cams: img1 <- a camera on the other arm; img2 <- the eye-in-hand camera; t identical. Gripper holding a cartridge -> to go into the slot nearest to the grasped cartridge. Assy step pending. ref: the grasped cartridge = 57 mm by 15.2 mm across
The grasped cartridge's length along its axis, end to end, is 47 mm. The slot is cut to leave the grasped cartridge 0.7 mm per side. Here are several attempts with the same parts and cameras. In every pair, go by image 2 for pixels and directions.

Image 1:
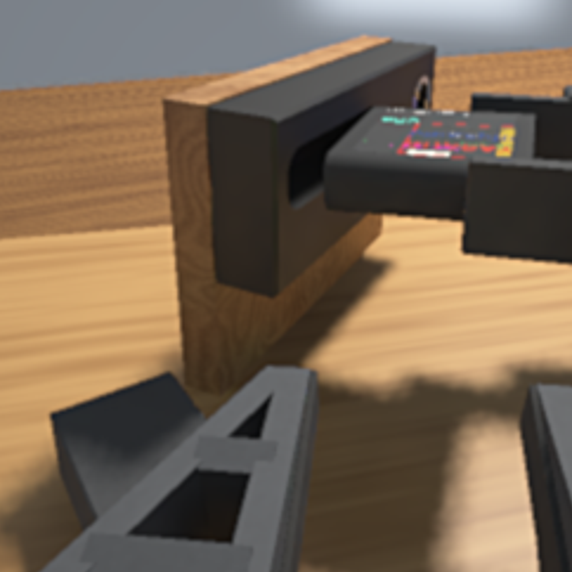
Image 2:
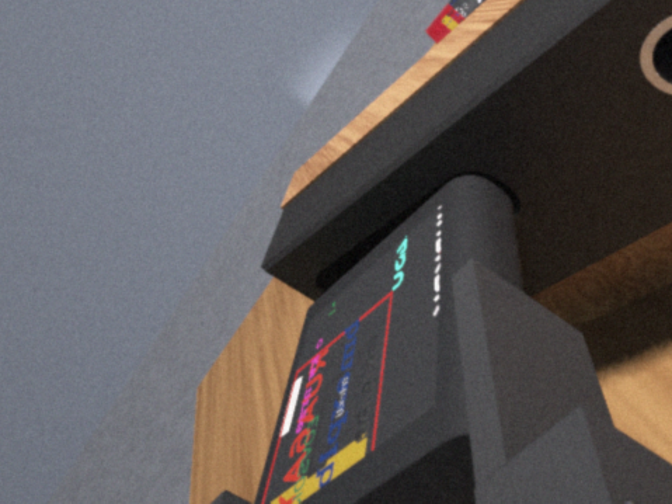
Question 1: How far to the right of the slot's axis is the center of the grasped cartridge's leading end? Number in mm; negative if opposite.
-1

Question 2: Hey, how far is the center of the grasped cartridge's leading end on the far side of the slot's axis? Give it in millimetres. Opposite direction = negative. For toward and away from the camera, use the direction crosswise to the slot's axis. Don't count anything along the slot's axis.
0

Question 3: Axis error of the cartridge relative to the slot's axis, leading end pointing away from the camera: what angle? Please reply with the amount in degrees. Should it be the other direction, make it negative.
9.3

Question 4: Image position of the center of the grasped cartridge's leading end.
[403, 267]

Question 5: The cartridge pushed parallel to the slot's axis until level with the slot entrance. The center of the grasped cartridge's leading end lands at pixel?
[406, 247]

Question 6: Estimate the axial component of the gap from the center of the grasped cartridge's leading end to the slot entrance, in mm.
5

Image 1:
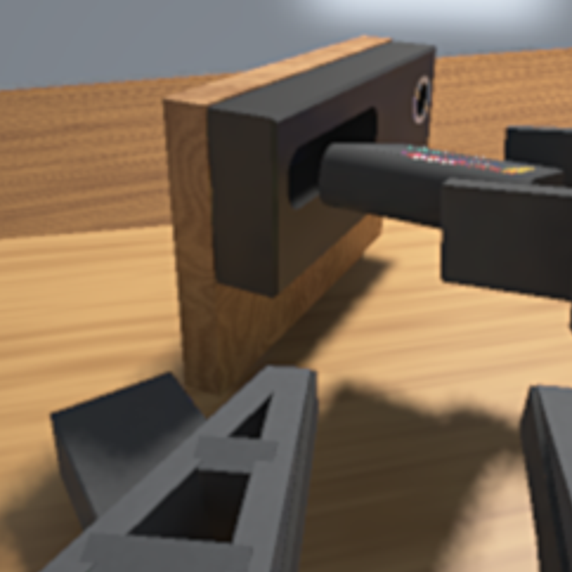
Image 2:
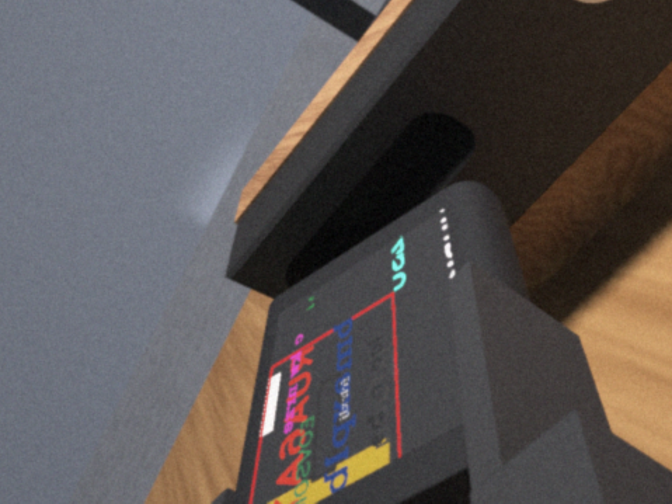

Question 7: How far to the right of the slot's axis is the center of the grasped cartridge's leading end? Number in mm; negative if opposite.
1

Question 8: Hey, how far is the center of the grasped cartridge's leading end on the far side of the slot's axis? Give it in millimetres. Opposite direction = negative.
4

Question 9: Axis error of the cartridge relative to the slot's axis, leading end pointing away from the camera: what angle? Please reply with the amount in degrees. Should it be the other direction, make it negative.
-1.3

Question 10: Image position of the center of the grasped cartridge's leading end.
[382, 263]

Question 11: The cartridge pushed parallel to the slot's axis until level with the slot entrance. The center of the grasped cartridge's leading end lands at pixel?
[380, 227]

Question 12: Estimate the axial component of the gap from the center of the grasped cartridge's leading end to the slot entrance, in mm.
10
